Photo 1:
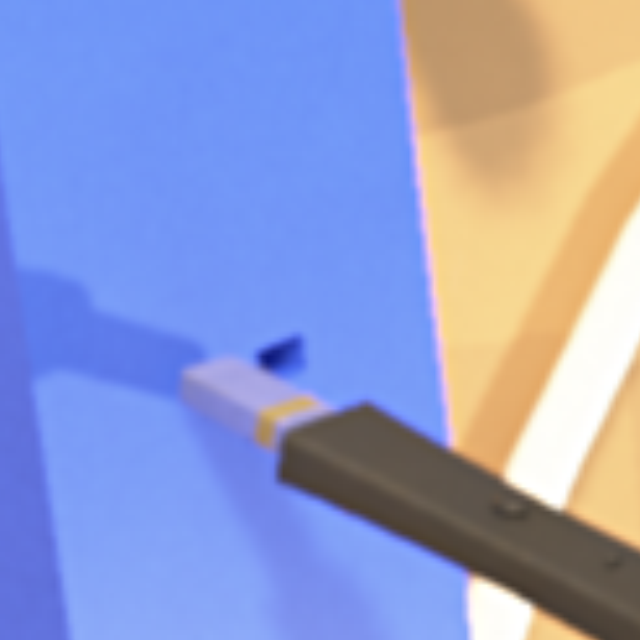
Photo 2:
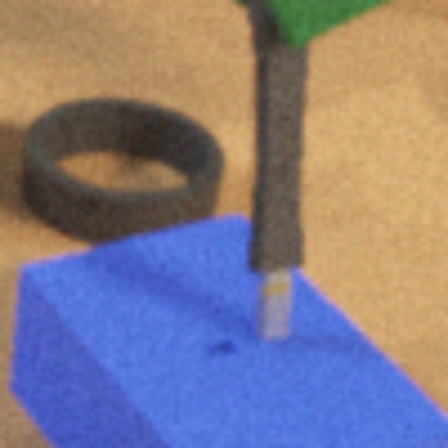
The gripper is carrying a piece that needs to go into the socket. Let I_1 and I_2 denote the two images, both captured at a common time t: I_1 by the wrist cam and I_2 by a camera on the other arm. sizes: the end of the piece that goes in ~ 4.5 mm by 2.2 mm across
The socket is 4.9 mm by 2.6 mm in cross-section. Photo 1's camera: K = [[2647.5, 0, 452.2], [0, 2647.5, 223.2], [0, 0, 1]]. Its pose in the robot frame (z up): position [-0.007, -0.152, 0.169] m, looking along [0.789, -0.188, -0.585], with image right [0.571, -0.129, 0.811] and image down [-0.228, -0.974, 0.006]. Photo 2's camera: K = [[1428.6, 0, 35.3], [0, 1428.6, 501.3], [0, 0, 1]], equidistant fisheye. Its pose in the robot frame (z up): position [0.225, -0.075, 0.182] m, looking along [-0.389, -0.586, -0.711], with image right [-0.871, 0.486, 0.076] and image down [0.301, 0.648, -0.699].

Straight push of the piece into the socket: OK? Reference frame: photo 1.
Not yet. Swing the piece's tail end 19 degrees toward the top of the picture, pivoting on its tip. Move the piece 1.3 mm toward the top of the picture and 8.2 mm to the far side. Then guide it straight in.
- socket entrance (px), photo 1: [281, 361]
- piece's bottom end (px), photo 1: [204, 378]
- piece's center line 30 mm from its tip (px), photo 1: [587, 578]
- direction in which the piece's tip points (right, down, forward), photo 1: [-0.76, -0.34, 0.55]
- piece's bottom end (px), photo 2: [271, 336]
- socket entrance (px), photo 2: [219, 348]
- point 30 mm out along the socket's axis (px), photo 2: [256, 166]
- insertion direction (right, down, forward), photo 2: [-0.08, 0.70, 0.71]
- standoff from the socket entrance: 0.6 mm
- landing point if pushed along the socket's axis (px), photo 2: [271, 339]
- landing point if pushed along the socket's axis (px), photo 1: [196, 377]

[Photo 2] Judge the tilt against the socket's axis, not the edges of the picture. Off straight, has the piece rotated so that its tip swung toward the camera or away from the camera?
Toward the camera

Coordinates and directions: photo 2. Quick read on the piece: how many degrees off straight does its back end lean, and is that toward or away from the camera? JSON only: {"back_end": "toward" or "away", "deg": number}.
{"back_end": "away", "deg": 17}
